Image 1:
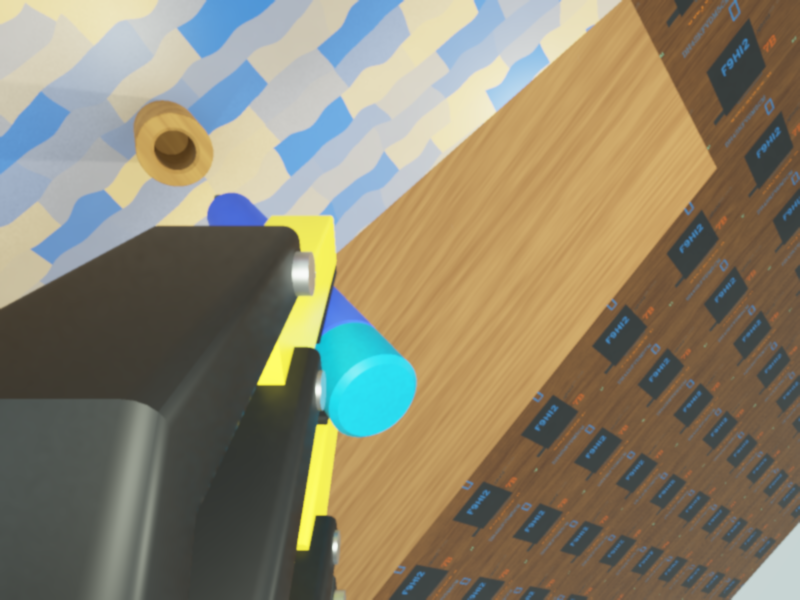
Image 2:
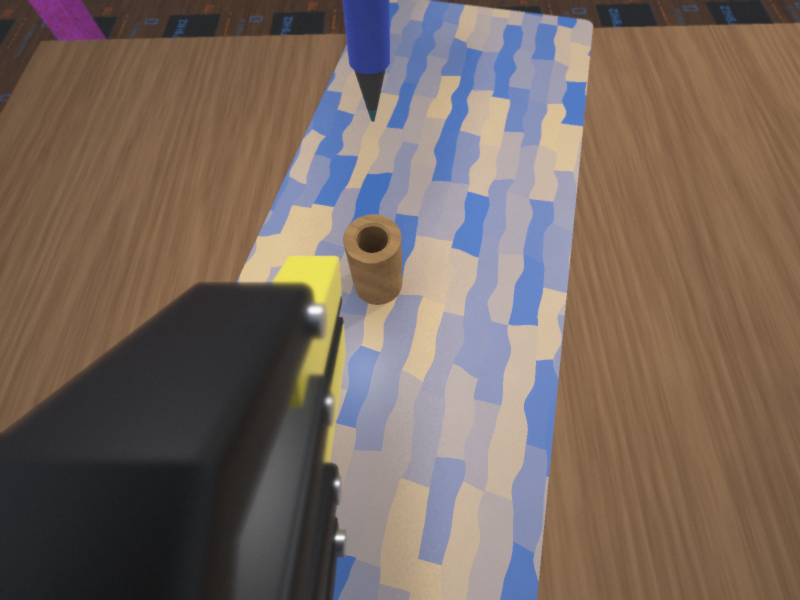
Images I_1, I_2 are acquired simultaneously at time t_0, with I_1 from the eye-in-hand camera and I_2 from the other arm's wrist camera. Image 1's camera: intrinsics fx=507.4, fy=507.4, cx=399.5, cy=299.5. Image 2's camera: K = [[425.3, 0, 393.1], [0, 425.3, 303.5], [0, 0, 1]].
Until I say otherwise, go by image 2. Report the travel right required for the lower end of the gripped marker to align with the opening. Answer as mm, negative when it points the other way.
-6.5
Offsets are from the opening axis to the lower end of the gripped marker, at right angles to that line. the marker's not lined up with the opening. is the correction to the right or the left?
to the left
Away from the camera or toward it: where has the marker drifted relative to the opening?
Away from it
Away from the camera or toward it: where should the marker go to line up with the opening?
Toward it
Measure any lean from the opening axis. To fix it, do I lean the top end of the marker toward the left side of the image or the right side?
Left side
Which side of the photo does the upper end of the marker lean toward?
The right.
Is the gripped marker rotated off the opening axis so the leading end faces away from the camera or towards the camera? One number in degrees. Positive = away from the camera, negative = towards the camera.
-2
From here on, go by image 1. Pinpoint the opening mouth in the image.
(175, 151)
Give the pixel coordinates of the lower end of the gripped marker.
(216, 196)
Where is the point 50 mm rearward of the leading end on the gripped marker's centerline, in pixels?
(251, 240)
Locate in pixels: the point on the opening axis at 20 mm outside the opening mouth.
(179, 159)
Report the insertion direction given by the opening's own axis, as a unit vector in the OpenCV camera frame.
[-0.43, -0.42, 0.80]
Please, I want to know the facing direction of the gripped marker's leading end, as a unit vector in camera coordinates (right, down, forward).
[-0.47, -0.40, 0.79]
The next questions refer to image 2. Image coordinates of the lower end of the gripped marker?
(372, 120)
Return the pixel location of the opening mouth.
(372, 237)
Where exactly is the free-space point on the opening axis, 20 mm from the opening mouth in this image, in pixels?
(369, 216)
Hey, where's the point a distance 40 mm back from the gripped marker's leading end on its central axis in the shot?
(367, 17)
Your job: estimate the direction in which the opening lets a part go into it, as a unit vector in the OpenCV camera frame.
[0.03, 0.42, 0.91]
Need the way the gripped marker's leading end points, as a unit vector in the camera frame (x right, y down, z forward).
[0.00, 0.46, 0.89]
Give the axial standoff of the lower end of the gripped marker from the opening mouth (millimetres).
80.1 mm
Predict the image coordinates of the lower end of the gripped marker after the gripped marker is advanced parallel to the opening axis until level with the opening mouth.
(382, 232)
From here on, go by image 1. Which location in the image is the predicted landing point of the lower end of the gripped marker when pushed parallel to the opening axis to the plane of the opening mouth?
(191, 153)
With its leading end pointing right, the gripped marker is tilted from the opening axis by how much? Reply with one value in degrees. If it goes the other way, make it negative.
-2
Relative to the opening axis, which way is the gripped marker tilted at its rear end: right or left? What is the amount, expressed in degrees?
right, 2 deg
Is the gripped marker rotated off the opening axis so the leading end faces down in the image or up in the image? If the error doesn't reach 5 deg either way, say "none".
none
